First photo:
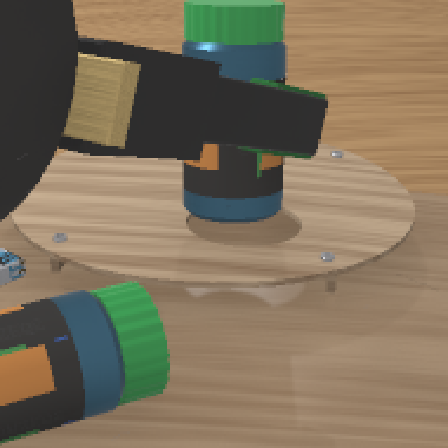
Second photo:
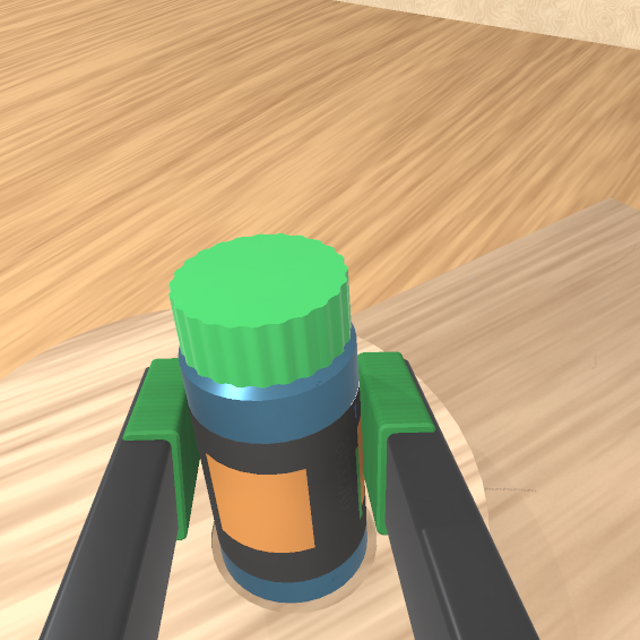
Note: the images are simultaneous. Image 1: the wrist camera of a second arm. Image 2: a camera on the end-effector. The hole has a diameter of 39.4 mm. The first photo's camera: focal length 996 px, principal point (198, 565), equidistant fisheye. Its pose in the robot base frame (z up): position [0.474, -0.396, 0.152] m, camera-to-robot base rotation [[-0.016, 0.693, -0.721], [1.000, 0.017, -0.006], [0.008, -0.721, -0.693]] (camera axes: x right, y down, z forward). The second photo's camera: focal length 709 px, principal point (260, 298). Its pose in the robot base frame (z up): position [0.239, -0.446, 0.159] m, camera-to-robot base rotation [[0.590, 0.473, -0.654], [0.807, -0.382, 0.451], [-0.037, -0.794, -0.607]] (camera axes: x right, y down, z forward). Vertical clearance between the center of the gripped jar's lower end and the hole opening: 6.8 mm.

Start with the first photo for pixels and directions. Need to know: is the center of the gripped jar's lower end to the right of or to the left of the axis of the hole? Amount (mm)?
3.9 mm left

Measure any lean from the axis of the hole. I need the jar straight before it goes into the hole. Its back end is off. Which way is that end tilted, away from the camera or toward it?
Away from the camera.

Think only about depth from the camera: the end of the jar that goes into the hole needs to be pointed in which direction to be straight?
Away from the camera

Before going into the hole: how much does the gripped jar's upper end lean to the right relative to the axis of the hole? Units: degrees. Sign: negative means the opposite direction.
-1

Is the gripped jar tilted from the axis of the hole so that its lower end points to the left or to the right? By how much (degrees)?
1° right

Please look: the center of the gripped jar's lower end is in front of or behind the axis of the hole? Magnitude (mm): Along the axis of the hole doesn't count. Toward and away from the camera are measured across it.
5.8 mm in front
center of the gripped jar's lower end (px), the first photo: (232, 210)
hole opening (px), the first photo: (244, 222)
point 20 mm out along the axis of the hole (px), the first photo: (245, 168)
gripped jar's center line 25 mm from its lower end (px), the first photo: (233, 138)
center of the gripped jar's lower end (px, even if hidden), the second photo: (294, 543)
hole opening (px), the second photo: (293, 534)
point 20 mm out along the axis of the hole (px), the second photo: (292, 480)
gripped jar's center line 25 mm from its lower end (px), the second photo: (283, 463)
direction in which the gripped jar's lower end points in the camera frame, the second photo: [0.12, 0.84, 0.53]
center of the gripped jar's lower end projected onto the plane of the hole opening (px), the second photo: (294, 560)
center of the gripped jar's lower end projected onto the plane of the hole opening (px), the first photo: (232, 228)

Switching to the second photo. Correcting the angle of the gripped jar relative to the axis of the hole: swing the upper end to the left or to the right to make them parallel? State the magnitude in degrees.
5° right

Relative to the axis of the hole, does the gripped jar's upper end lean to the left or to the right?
left
